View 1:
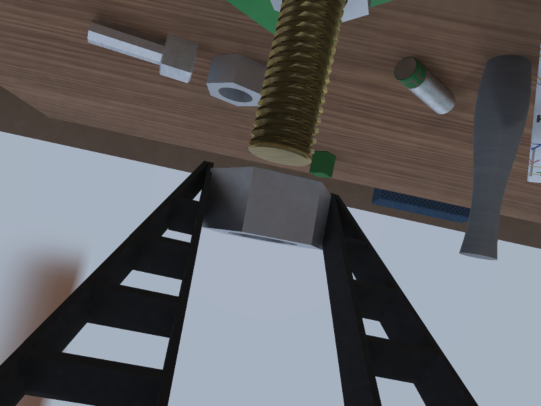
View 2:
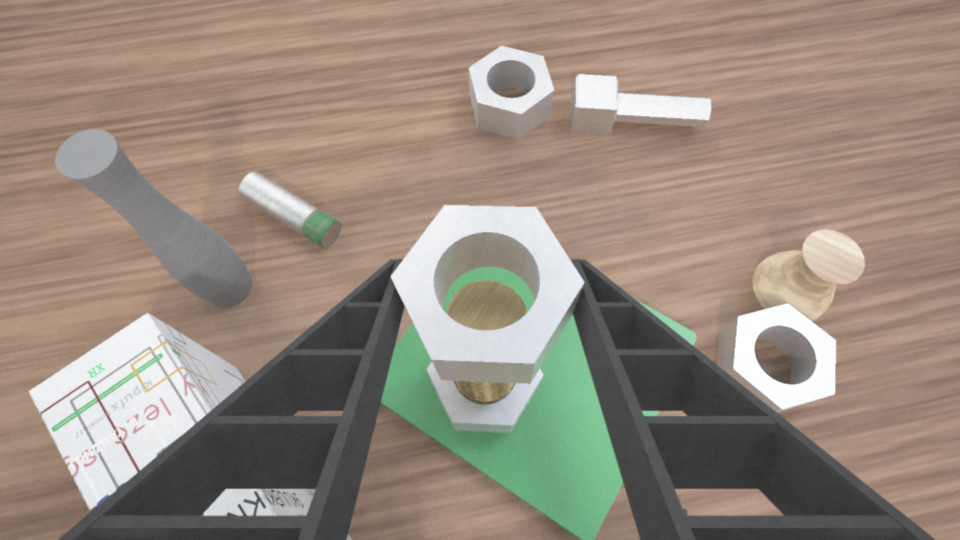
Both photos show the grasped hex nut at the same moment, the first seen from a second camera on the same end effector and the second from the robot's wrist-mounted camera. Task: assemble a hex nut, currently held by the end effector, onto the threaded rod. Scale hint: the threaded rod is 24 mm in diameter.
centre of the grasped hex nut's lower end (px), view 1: (272, 181)
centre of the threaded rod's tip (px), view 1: (279, 156)
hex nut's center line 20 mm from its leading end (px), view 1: (262, 237)
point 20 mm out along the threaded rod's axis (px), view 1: (267, 211)
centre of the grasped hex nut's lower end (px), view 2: (488, 309)
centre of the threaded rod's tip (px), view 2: (486, 317)
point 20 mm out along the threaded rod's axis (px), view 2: (487, 291)
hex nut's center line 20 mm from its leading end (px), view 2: (486, 280)
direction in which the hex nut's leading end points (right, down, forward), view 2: [0.04, 0.40, 0.92]
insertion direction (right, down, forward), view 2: [0.00, 0.40, 0.92]
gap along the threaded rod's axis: 9.3 mm
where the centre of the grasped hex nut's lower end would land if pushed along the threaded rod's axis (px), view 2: (488, 320)
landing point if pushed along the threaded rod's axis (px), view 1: (278, 156)

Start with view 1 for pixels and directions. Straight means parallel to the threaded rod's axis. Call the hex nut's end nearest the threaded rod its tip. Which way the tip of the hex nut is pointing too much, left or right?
It points too much to the left.

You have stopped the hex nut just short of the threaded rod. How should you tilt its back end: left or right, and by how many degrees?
Left, 2°

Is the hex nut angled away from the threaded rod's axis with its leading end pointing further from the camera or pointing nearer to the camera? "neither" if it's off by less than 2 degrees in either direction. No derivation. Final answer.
neither

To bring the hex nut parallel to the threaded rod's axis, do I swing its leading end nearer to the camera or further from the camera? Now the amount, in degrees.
0 degrees

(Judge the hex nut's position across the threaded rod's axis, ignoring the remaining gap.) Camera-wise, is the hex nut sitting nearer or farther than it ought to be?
nearer

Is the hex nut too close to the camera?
Yes.
